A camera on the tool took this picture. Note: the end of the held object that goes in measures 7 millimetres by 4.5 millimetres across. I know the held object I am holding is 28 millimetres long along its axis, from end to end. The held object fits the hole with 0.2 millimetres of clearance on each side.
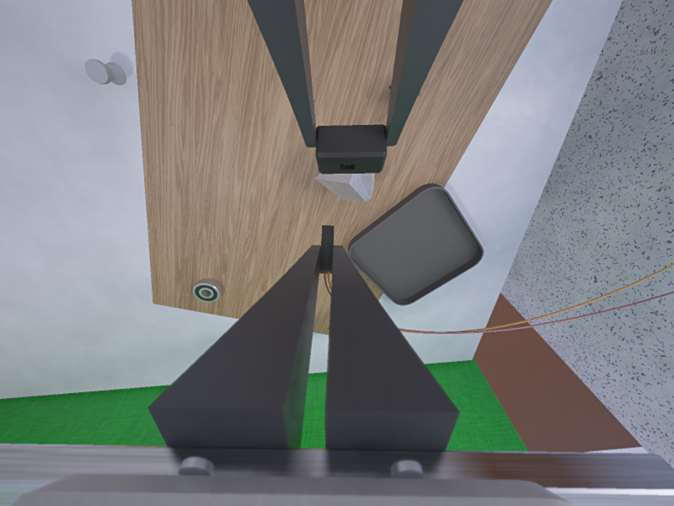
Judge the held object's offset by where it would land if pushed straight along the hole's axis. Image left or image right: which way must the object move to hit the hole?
Image right
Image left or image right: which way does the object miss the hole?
Image left
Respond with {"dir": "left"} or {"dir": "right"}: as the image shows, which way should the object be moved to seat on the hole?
{"dir": "right"}
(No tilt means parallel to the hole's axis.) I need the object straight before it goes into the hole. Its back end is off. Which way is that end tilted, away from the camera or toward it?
Toward the camera.
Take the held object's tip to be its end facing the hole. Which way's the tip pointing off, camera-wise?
Away from the camera.
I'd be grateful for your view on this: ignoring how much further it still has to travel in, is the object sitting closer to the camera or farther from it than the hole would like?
farther
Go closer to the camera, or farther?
Closer.
